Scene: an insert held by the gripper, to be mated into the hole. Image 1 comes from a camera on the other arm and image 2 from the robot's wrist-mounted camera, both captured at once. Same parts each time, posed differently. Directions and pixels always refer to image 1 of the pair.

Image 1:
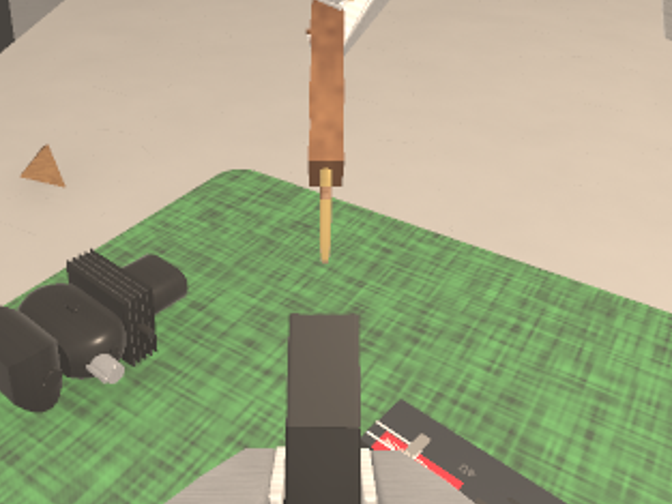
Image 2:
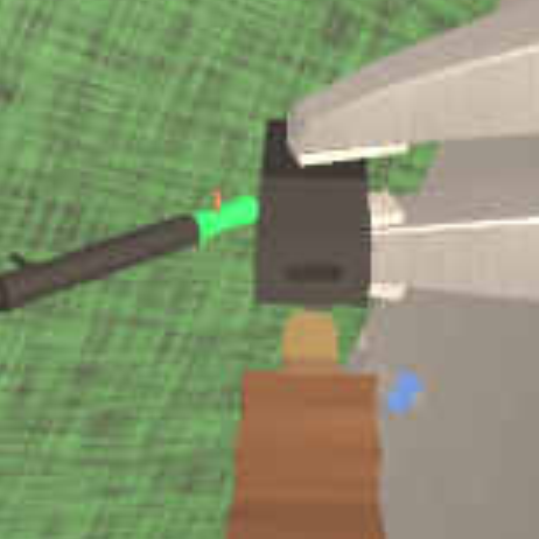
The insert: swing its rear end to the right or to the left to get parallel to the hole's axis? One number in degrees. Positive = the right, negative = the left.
0
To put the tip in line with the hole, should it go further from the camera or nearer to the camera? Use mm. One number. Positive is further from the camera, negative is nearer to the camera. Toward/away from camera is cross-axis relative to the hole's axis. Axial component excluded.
0
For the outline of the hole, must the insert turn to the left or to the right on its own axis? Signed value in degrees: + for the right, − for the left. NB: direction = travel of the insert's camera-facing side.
0
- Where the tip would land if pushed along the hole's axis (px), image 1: [324, 318]

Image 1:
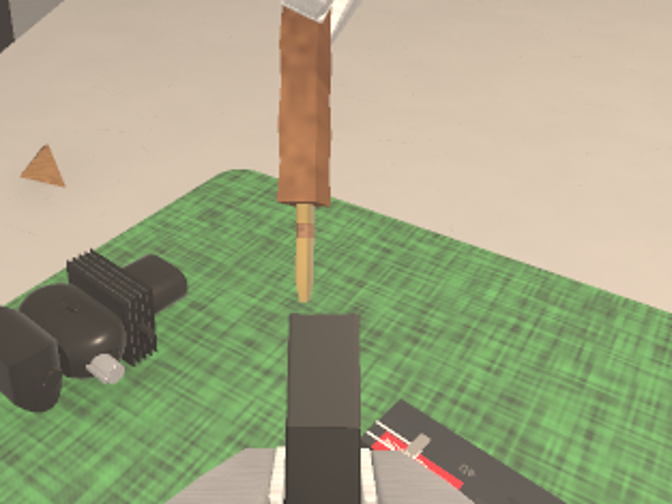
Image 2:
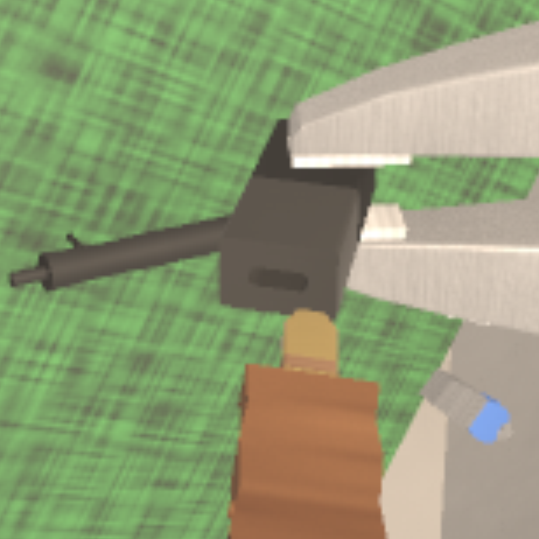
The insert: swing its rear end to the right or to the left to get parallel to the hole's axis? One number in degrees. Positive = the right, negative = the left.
0
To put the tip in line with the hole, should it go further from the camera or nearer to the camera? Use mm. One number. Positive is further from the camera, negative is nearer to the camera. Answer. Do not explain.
6
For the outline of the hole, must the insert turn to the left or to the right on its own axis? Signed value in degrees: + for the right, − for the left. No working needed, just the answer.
9
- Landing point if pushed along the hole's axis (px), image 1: [304, 315]

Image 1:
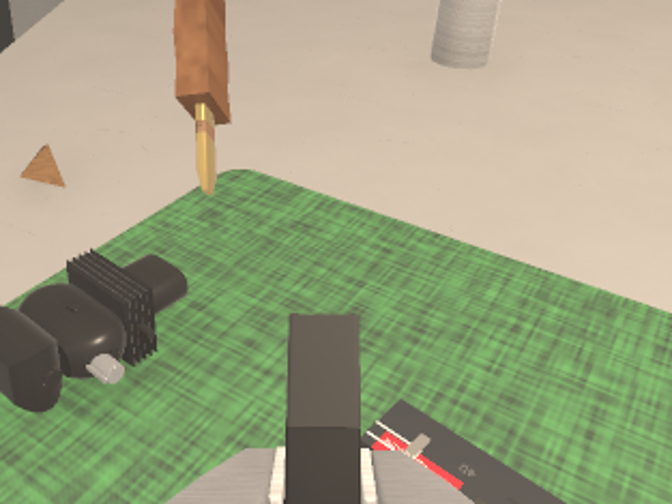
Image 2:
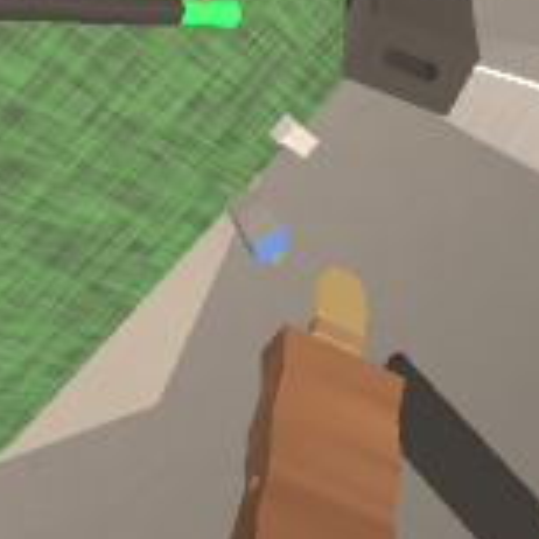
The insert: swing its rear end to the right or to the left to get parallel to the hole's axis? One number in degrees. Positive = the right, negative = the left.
6
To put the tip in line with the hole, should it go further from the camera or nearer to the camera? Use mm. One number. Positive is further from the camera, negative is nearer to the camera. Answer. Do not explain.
-3
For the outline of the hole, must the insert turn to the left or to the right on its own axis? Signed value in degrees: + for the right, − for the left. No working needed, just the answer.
7
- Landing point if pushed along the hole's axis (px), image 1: [199, 317]

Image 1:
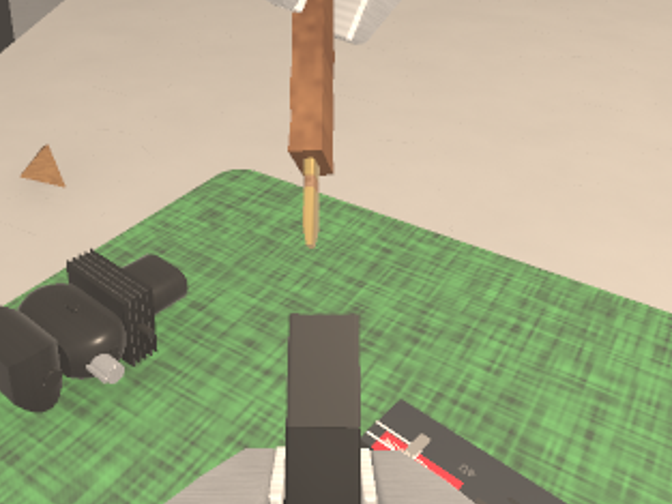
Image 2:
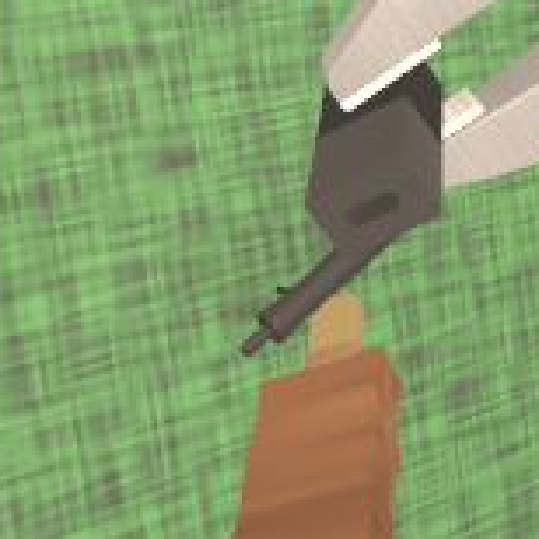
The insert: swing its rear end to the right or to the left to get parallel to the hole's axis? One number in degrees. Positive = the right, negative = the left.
0
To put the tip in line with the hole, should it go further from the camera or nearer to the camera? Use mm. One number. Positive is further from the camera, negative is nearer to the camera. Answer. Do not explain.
-7
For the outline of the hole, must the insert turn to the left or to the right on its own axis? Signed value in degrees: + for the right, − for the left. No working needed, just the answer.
8
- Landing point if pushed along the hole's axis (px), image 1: [309, 321]

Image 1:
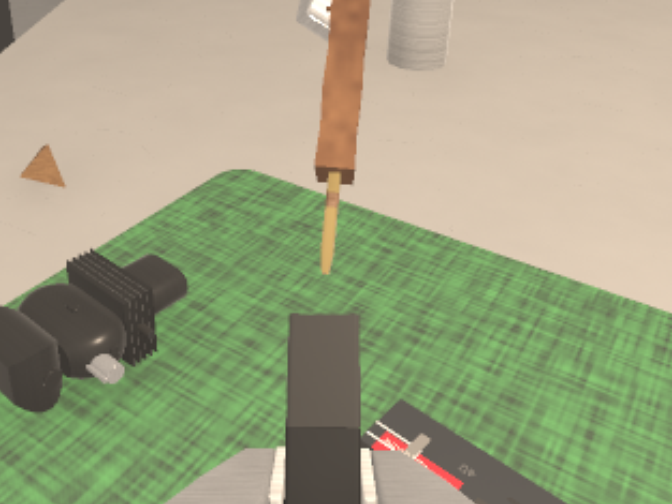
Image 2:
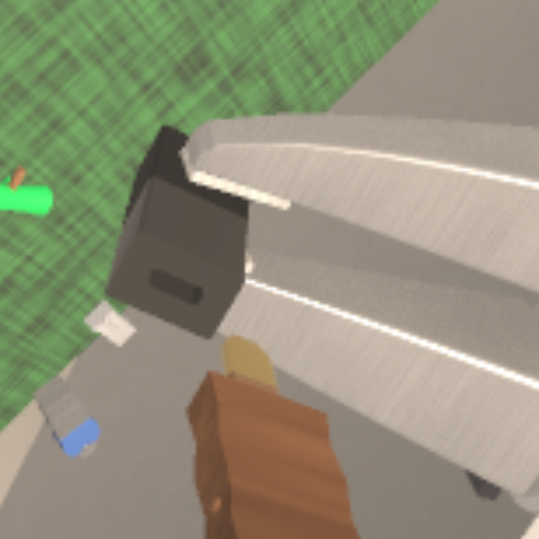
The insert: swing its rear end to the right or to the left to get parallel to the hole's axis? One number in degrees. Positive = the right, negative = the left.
-5
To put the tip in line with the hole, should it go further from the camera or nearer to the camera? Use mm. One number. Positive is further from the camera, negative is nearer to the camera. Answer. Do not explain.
12
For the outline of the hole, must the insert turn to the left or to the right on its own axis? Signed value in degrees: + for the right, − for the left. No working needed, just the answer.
1
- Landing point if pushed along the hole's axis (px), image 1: [324, 312]
